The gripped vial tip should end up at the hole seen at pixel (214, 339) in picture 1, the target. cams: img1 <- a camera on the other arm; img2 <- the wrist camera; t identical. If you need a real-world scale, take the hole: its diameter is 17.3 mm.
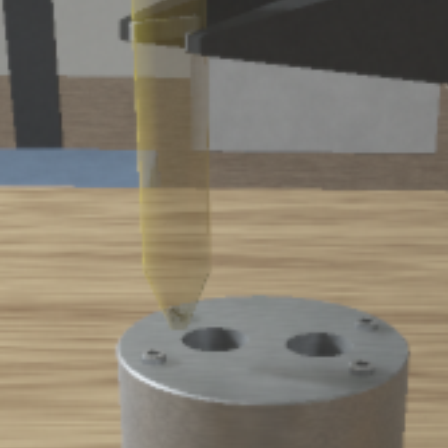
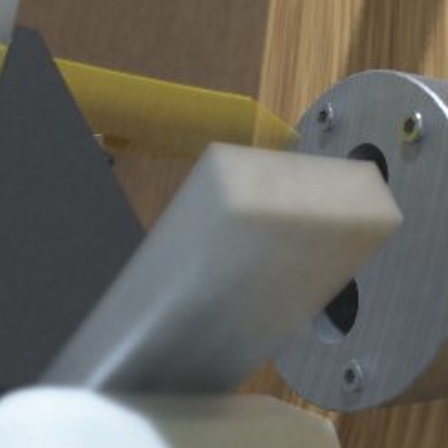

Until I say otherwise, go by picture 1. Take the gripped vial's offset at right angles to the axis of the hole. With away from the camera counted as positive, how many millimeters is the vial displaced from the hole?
-14.2 mm

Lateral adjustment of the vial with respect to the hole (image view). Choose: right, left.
Right

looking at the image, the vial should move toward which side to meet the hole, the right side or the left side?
the right side

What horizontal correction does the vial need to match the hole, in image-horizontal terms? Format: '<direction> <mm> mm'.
right 9.0 mm
